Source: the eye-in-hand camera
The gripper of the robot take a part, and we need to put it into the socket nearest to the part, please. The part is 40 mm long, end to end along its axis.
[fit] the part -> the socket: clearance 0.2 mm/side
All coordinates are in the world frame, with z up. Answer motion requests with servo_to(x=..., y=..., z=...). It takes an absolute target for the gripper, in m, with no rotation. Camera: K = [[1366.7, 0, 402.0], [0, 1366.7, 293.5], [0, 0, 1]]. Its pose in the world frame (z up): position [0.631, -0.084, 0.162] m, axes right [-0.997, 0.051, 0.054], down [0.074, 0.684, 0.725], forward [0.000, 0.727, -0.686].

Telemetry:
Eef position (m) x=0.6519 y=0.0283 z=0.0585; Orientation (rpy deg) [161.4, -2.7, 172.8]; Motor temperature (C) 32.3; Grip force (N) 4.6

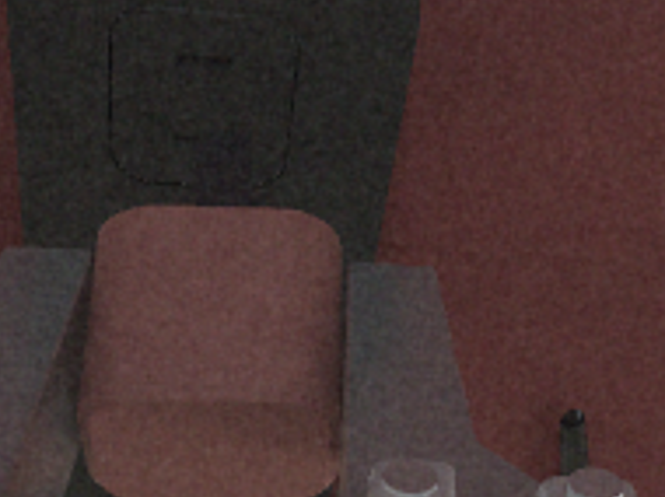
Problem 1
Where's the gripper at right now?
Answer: x=0.6519 y=0.0283 z=0.0585

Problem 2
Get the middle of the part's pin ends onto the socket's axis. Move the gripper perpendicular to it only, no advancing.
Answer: servo_to(x=0.6550, y=0.0257, z=0.0585)
